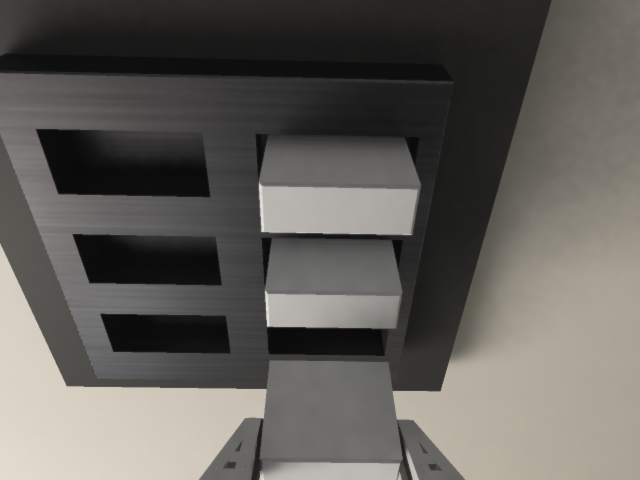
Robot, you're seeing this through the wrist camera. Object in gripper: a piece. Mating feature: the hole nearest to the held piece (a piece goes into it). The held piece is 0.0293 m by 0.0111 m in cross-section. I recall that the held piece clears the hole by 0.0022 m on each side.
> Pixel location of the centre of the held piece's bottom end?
(328, 373)
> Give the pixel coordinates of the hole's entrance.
(327, 336)
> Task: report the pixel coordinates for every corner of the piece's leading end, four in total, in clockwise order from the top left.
(272, 360), (385, 361), (381, 386), (273, 385)
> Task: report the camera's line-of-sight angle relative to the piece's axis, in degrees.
52.1°
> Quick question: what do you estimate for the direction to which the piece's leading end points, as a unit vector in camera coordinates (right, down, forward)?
[0.00, -0.59, 0.80]
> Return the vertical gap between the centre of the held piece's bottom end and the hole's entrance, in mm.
14 mm
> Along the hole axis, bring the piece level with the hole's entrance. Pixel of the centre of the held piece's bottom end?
(327, 333)
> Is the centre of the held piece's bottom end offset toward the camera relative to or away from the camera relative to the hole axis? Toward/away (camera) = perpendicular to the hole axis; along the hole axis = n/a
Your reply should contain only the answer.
Toward
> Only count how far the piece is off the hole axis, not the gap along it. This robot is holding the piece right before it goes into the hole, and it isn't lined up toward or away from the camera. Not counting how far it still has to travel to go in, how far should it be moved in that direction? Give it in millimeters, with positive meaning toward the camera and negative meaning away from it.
-1 mm
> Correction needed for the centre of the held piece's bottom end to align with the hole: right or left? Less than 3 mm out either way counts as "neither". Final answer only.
neither
